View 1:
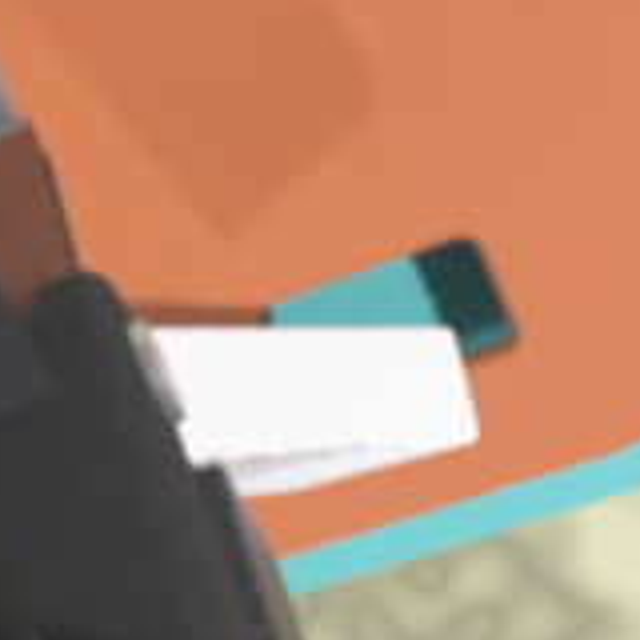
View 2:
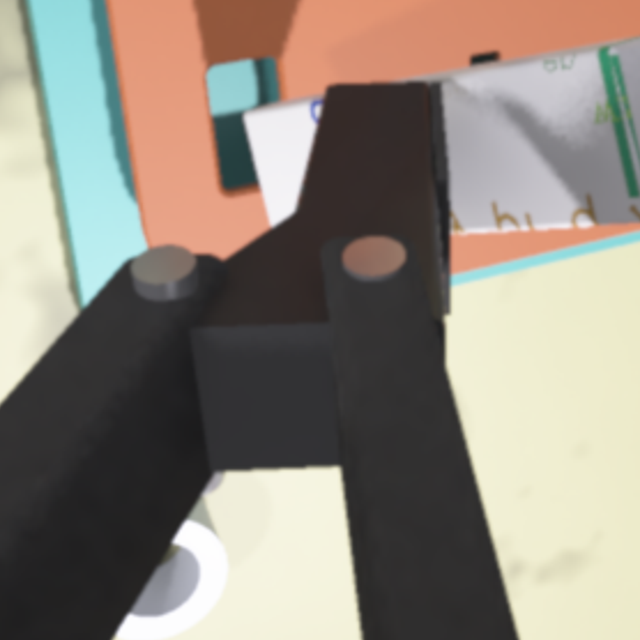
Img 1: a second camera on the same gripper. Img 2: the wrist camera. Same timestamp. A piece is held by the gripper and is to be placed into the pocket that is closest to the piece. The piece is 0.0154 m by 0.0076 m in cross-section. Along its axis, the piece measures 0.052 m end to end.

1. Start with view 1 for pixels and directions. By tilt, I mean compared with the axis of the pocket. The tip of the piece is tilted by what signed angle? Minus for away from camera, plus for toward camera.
-13°

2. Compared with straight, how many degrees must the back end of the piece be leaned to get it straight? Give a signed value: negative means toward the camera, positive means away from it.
+13°

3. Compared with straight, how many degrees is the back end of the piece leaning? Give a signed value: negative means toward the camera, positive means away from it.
-13°

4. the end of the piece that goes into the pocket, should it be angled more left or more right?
left
